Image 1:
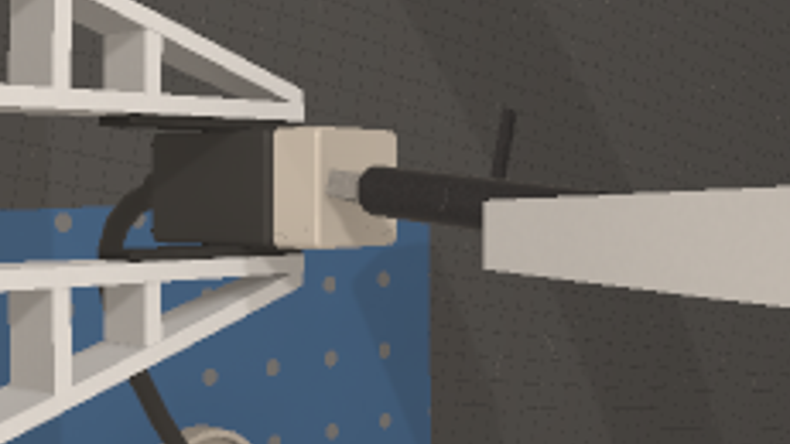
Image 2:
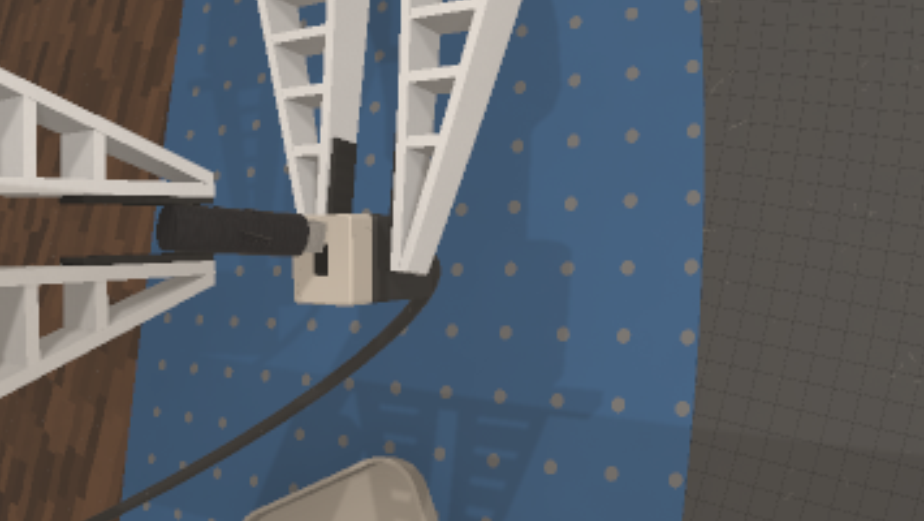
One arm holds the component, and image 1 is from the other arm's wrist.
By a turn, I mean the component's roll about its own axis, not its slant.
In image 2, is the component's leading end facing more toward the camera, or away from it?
Away

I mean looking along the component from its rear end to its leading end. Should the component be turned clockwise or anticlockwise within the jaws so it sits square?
Anticlockwise

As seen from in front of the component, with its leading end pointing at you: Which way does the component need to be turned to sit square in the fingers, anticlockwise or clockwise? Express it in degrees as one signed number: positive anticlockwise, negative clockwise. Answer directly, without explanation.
-11

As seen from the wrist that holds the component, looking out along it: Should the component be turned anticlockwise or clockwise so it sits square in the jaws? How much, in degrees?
Anticlockwise, 11 degrees

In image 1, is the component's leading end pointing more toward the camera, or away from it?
Away
